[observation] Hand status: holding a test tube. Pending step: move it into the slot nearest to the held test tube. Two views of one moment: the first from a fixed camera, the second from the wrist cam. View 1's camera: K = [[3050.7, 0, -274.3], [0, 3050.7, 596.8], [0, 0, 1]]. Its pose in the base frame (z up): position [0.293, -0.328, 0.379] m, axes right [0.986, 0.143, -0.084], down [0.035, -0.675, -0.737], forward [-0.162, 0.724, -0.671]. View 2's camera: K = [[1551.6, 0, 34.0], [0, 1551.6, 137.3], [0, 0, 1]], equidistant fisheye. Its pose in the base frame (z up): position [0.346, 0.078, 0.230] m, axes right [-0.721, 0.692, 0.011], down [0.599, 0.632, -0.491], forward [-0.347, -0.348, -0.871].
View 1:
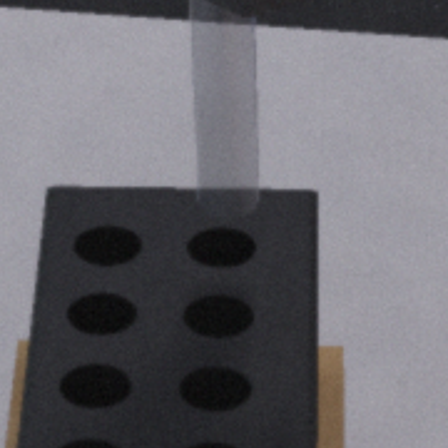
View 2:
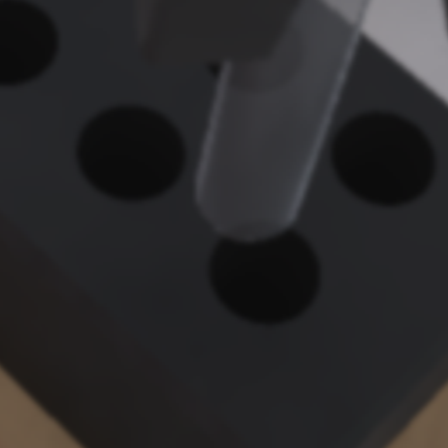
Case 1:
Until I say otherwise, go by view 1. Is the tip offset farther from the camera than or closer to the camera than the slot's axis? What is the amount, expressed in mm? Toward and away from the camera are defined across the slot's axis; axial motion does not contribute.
3.5 mm closer

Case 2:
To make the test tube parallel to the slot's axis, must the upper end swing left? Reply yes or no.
No
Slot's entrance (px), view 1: (221, 247)
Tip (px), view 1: (229, 202)
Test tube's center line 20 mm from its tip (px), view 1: (225, 89)
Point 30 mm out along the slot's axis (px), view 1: (226, 78)
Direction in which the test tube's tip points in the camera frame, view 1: [0.14, 0.72, 0.68]
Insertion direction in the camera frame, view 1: [0.08, 0.74, 0.67]
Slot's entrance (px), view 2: (265, 272)
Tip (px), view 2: (245, 198)
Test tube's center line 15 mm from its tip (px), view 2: (274, 100)
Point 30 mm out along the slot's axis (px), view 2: (322, 102)
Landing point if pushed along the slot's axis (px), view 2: (230, 253)
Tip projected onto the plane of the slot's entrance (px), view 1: (227, 261)
